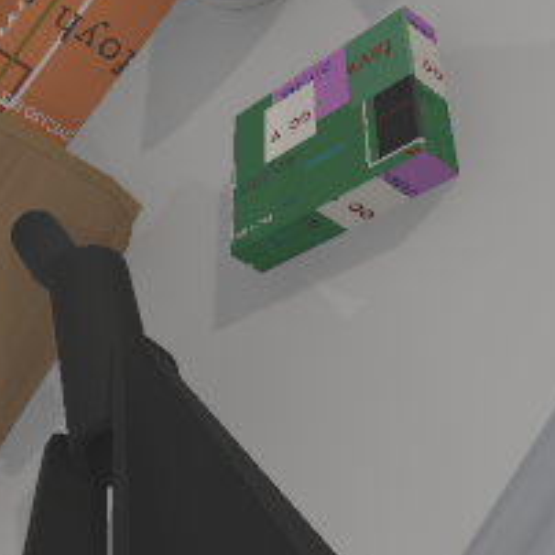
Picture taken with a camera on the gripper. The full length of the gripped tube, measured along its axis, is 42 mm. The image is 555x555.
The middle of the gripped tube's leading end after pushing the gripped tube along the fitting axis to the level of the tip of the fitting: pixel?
(74, 257)
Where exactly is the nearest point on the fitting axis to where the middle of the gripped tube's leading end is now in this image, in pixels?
(77, 294)
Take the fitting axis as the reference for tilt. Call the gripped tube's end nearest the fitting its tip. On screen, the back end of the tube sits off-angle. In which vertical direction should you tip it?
Up
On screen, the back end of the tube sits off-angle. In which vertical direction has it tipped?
Down
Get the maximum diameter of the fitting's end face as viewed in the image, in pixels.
45
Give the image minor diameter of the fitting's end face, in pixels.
39
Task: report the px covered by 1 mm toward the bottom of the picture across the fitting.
4.6
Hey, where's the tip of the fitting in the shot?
(63, 273)
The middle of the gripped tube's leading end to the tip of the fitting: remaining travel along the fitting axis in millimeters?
10 mm
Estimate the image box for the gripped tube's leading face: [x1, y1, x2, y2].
[48, 244, 129, 308]
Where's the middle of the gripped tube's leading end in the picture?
(89, 276)
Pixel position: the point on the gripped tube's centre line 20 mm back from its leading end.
(102, 351)
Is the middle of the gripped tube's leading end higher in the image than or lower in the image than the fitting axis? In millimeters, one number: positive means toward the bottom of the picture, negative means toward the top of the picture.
-3
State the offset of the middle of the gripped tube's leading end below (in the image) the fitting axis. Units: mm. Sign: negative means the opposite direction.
-3
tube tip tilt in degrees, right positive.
11
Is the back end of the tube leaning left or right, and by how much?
Left, 11°
